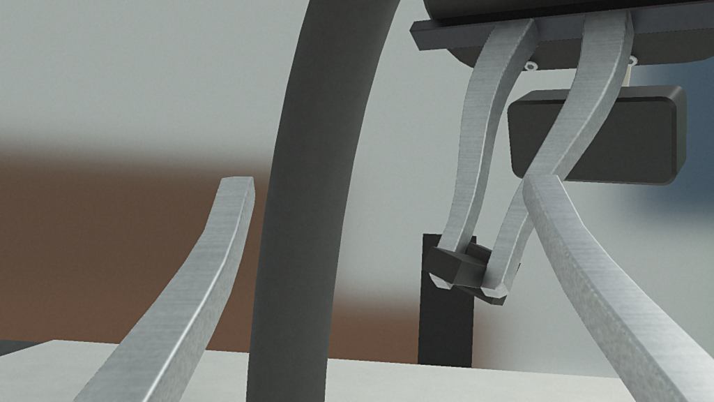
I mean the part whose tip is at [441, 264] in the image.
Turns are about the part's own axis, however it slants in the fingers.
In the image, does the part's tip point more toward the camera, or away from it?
Toward
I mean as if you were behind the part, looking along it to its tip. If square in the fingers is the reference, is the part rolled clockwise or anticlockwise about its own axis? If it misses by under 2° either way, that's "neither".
Anticlockwise
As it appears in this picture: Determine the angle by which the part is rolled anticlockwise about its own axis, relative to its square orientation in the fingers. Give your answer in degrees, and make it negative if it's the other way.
-16
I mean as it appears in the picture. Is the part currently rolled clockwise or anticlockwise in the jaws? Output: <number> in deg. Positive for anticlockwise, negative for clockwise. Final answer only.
-16
